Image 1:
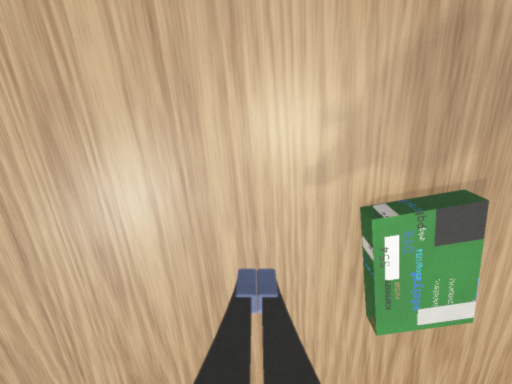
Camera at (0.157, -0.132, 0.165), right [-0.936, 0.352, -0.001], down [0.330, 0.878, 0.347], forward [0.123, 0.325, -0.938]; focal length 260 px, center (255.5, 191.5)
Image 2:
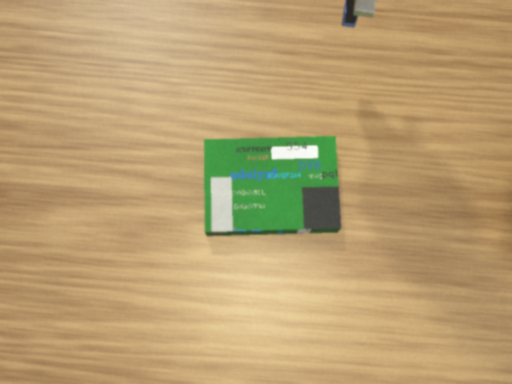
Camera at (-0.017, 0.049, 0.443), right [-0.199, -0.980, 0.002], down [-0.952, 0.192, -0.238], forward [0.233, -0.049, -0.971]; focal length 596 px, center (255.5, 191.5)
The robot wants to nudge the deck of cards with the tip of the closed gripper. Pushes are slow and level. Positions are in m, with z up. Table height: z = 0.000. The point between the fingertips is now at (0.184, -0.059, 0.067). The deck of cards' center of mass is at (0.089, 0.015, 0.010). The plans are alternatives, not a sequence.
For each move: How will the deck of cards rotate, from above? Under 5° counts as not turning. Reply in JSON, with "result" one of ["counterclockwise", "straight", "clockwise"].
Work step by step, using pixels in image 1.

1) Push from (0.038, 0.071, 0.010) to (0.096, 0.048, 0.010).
Center of mass: (418, 266)
Path: (496, 303) to (414, 303)
Looking along the push, its line passes 0.033 m left of the center of mass.
Pushing on the left turns it clockwise.
Answer: {"result": "clockwise"}

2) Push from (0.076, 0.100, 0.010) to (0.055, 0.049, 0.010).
Center of mass: (418, 266)
Path: (449, 343) to (471, 288)
Looking along the push, its line passes 0.044 m right of the center of mass.
Pushing on the right turns it counterclockwise.
Answer: {"result": "counterclockwise"}
